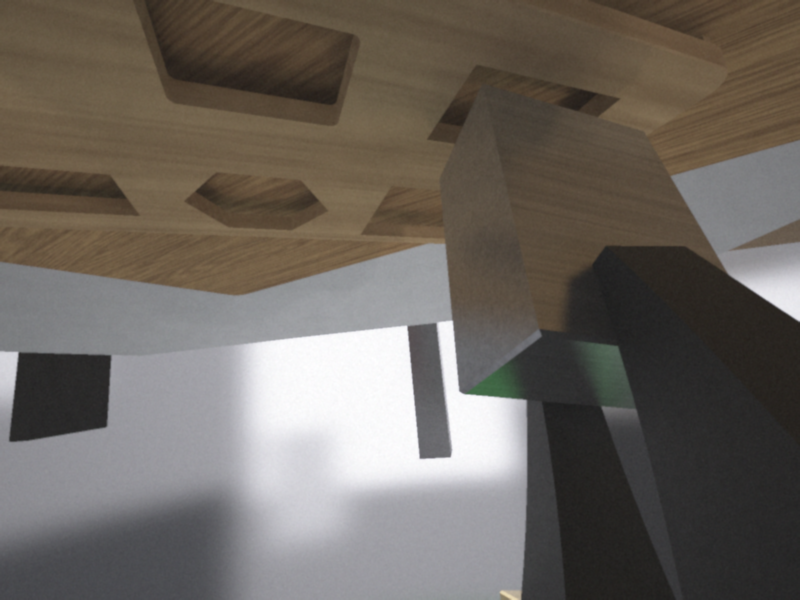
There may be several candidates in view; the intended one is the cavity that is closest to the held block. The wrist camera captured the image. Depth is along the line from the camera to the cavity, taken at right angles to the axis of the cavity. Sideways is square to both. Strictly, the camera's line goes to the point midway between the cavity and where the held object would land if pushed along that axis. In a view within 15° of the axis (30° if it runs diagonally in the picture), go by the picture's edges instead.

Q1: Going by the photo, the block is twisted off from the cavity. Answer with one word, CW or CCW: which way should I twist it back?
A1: CW
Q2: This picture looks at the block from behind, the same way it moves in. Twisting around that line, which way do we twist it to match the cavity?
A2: Clockwise.
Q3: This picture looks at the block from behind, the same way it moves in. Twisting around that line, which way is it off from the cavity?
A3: Counterclockwise.
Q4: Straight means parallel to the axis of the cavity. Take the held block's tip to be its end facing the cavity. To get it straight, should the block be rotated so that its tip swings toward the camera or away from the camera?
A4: Toward the camera
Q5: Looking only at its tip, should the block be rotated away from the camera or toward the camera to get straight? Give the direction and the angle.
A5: Toward the camera, 21°
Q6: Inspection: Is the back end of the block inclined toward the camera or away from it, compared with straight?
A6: The back end is inclined 21° toward the camera.
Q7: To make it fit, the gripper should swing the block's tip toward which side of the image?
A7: Right
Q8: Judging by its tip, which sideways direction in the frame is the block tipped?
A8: Left
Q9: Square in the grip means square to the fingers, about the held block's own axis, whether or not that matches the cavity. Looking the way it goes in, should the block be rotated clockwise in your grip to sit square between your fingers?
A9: No
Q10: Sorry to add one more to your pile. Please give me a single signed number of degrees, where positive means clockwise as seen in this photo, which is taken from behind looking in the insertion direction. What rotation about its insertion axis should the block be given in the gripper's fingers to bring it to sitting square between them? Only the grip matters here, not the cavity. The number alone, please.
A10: -14
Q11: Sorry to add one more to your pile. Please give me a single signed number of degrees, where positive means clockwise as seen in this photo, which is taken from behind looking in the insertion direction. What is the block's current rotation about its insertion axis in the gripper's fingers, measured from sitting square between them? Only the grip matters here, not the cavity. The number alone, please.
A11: 14
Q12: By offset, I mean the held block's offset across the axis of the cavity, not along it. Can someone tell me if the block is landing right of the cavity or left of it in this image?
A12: It's landing right of it.
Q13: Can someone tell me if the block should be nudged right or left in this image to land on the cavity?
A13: It should be nudged left.
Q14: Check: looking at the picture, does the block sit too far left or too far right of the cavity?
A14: Too far right
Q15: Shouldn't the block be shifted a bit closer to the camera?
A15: No
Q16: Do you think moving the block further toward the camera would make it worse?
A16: Yes
